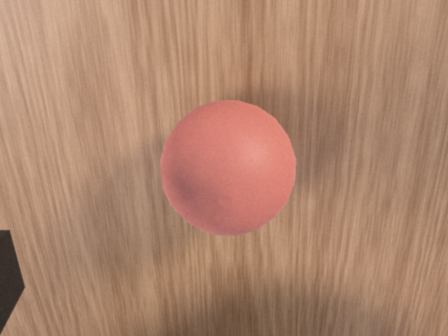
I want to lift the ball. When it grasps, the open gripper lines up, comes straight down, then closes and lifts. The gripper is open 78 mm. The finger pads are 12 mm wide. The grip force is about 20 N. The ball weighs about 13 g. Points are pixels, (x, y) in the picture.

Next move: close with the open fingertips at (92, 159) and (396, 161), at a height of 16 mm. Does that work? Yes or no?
Yes
